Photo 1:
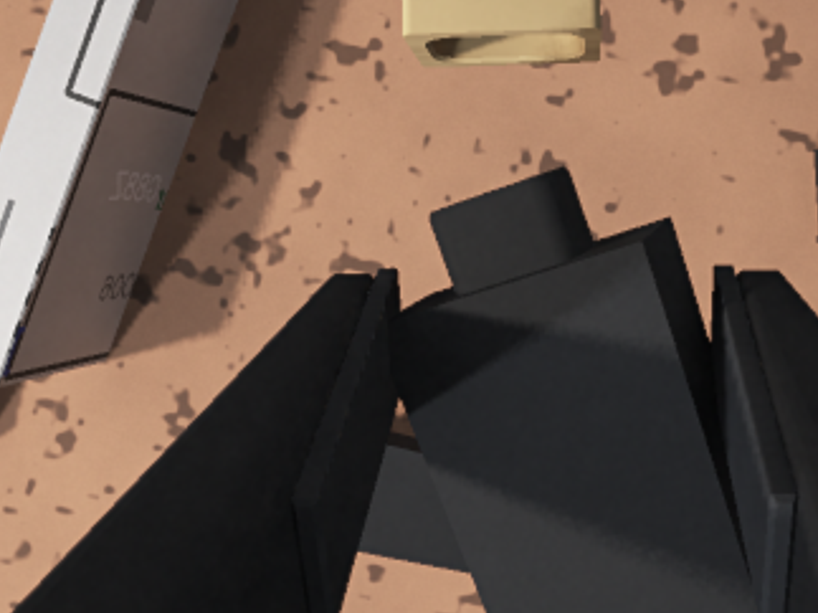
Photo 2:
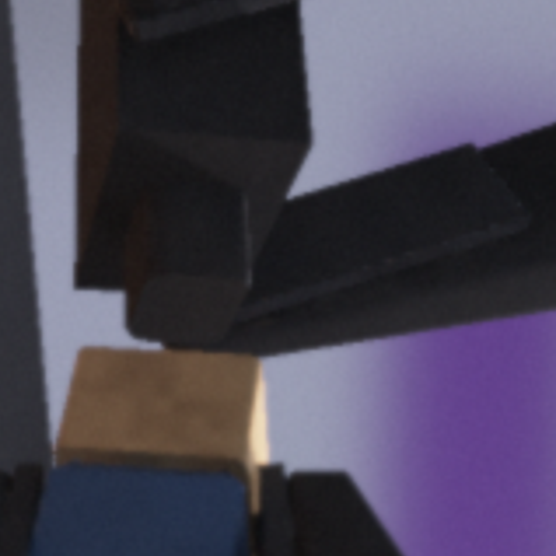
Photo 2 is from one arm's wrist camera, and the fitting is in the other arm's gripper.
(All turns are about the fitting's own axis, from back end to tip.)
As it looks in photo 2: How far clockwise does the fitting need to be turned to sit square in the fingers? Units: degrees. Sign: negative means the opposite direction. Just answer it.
-15
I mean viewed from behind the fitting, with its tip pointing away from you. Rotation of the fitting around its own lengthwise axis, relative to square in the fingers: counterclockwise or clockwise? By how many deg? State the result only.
counterclockwise, 15°
